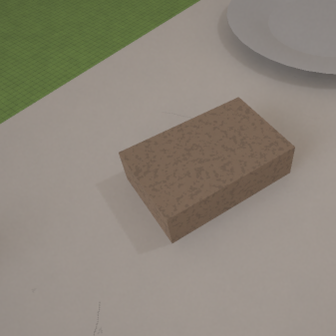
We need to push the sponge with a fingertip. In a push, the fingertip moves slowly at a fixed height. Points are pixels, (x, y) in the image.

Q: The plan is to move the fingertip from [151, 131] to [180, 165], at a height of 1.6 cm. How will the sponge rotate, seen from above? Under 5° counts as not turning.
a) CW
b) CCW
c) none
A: b
